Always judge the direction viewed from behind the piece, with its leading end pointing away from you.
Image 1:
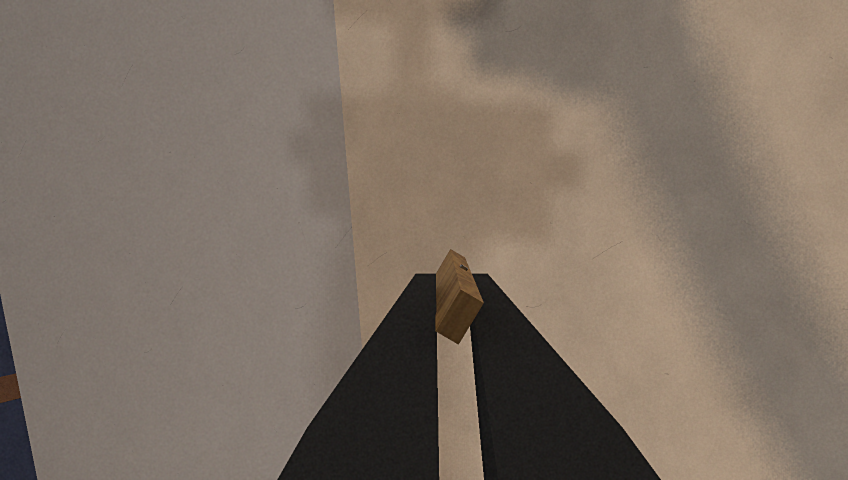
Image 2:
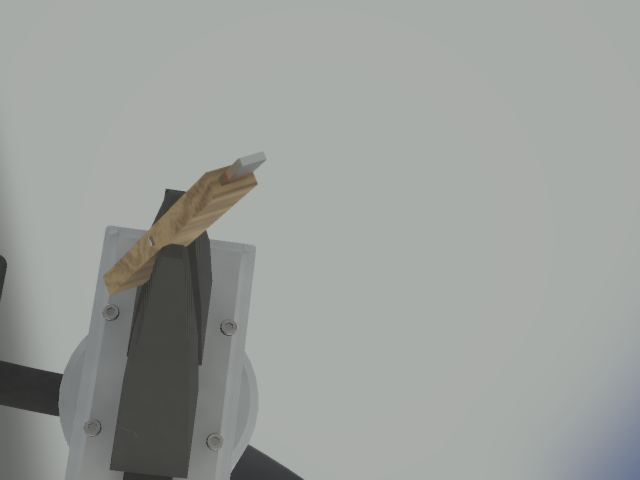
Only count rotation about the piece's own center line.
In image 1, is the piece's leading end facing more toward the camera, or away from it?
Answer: Away

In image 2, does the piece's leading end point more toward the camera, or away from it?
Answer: Toward

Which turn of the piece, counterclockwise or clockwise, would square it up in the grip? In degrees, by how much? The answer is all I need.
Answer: 31° counterclockwise
